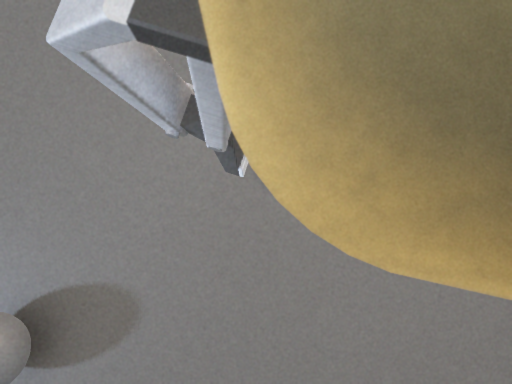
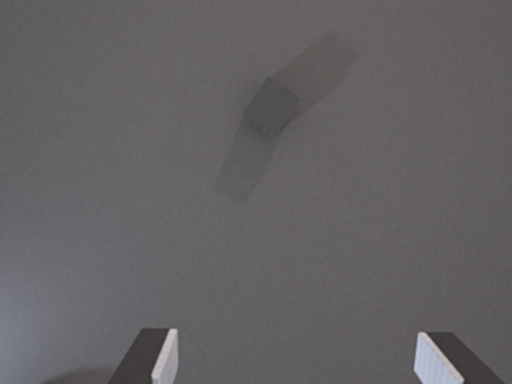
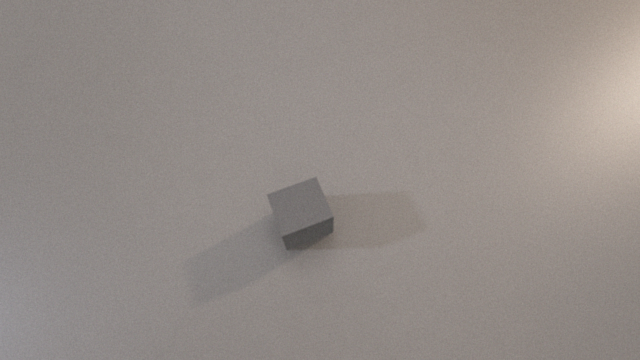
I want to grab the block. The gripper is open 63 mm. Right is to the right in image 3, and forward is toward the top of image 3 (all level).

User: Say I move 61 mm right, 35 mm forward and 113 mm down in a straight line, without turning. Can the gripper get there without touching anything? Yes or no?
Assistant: No
